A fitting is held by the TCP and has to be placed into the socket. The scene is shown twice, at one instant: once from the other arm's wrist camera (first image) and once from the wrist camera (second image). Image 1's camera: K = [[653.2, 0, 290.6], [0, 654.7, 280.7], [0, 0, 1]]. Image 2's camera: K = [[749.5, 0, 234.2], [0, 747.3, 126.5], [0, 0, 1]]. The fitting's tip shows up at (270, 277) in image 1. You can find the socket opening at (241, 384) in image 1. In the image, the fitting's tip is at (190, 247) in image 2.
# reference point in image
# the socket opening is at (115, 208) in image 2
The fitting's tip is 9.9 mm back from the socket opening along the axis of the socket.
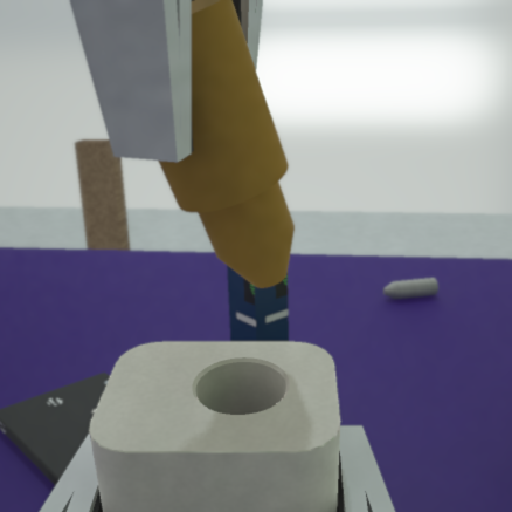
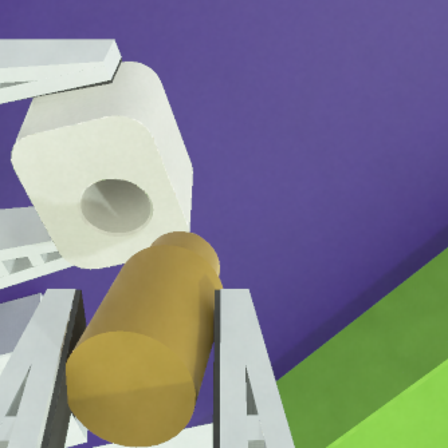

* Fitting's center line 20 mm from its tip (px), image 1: (221, 154)
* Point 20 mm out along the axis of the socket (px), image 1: (235, 250)
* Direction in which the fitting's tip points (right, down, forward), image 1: [0.31, 0.82, 0.48]
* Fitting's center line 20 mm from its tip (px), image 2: (163, 310)
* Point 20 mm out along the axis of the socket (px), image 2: (99, 291)
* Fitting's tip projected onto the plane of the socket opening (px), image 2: (192, 208)
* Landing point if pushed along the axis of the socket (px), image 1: (271, 335)
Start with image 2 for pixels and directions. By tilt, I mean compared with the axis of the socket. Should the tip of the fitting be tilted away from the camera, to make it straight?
No
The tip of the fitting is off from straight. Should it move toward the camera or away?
toward
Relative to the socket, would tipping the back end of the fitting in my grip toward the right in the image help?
Yes
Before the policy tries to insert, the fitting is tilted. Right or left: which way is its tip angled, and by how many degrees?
Right, 10.8 degrees
